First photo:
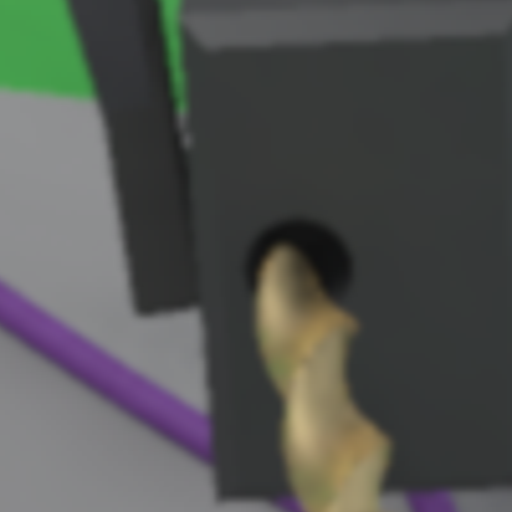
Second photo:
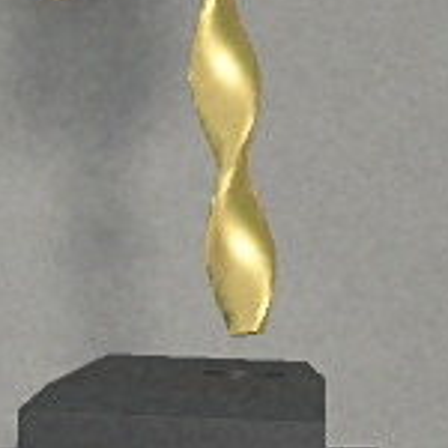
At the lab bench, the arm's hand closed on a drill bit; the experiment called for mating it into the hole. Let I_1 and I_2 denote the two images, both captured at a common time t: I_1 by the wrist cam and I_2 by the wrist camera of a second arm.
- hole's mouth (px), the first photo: [298, 269]
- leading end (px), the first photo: [295, 286]
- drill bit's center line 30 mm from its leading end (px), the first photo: [348, 490]
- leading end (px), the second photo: [247, 333]
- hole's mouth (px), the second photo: [244, 373]
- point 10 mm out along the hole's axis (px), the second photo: [247, 272]
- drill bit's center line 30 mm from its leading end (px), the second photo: [221, 31]
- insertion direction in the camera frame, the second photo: [-0.03, 1.00, 0.07]
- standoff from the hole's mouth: 4 mm
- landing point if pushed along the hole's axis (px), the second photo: [246, 374]
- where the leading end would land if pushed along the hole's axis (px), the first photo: [296, 267]

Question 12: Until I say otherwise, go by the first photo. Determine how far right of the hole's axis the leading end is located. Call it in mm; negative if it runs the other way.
0

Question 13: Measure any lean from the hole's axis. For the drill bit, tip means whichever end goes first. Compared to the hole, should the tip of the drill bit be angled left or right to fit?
Right.

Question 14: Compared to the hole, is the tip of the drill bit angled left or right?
Left.

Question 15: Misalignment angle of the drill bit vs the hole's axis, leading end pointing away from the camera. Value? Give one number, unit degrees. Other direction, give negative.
-4.8

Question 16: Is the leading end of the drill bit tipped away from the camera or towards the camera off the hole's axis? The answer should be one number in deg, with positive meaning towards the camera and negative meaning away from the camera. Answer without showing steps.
4.8
